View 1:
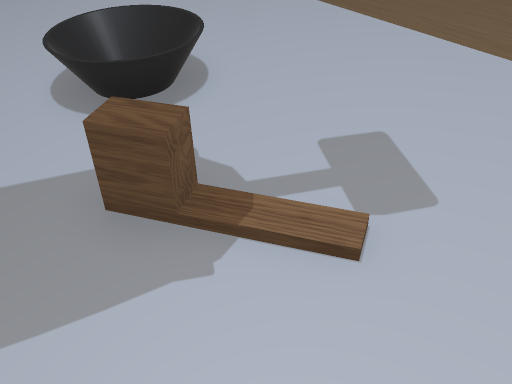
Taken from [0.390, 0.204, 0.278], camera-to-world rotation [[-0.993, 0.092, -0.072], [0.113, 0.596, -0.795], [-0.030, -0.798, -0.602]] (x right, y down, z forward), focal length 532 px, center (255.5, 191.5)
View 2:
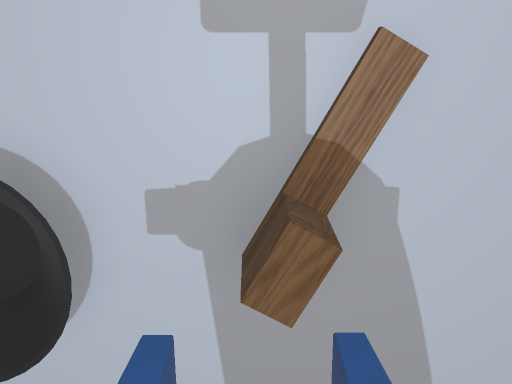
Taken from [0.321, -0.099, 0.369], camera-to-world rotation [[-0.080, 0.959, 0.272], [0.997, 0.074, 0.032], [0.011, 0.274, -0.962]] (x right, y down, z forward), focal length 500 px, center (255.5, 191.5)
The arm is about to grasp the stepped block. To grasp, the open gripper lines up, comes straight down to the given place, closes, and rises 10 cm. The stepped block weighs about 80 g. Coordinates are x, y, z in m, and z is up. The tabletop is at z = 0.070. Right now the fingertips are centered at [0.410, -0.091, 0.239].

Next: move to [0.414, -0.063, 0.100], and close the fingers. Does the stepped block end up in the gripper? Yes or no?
Yes

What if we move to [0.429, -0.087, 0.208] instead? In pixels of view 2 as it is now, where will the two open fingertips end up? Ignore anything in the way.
[195, 356] and [323, 354]

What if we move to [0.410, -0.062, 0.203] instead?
[269, 307] and [395, 306]
